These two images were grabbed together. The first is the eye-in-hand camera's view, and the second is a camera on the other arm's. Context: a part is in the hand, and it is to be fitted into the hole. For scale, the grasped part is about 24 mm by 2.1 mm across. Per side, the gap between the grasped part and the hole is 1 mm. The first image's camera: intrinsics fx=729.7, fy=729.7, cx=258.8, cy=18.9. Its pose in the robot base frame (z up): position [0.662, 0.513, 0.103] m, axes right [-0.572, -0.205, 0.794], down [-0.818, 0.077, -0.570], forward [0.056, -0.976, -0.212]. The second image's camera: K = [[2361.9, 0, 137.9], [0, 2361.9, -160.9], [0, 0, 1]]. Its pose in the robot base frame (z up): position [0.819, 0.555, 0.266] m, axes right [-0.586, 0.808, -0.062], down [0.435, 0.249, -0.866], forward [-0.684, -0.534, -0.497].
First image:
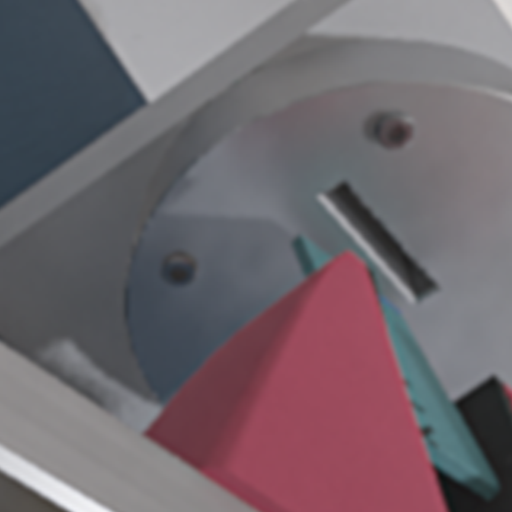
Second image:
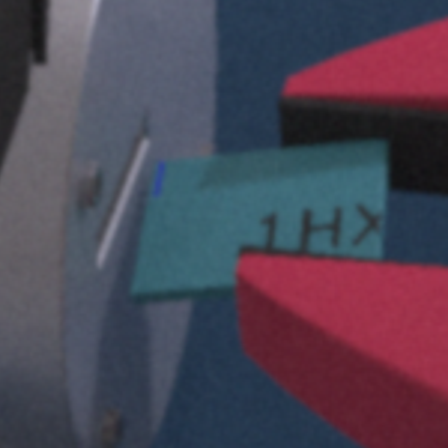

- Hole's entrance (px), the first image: [381, 244]
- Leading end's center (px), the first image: [346, 276]
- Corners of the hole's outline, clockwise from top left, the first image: [322, 196], [345, 182], [437, 288], [415, 301]
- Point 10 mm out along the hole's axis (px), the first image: [394, 290]
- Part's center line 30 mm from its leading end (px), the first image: [429, 441]
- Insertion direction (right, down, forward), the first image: [-0.03, -0.38, 0.92]
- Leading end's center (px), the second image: [144, 231]
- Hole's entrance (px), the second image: [123, 186]
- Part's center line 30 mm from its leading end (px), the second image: [367, 210]
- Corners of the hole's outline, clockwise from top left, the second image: [146, 114], [148, 139], [99, 263], [97, 237]
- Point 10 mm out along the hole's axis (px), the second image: [198, 194]
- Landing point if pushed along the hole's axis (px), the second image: [127, 229]
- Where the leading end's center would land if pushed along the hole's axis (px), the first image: [344, 266]
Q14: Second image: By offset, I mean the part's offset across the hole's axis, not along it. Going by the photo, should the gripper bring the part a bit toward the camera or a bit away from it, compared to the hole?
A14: A bit toward the camera, 4.5 mm.
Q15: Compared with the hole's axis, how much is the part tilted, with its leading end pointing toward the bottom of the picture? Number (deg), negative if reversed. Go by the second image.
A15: 11
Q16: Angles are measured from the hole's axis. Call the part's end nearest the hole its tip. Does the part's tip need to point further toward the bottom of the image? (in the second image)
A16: No
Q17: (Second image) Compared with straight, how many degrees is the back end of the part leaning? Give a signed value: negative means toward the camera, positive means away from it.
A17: -3°
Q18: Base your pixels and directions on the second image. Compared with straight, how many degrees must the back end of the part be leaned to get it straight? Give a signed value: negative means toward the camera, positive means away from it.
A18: +3°
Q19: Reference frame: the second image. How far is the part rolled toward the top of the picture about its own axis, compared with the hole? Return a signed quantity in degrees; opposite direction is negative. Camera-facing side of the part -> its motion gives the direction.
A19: -7
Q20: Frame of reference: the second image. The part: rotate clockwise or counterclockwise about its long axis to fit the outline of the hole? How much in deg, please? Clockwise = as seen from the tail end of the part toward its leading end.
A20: Clockwise, 7°
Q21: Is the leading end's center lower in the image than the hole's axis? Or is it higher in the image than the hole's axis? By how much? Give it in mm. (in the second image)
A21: Lower, 5.5 mm
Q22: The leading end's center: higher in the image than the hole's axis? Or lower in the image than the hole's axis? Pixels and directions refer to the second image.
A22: Lower
